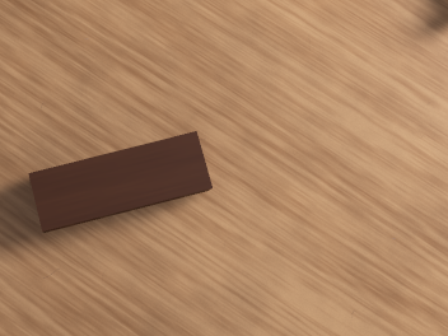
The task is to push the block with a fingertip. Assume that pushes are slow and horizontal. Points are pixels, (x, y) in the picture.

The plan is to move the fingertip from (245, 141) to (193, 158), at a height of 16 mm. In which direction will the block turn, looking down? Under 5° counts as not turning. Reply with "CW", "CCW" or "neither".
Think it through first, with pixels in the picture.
In the picture, it goes mostly left.
The center of mass is at (120, 182).
The push's line passes through the center of mass.
Pushing left, through the center of mass, slides it with almost no turn.
Answer: neither
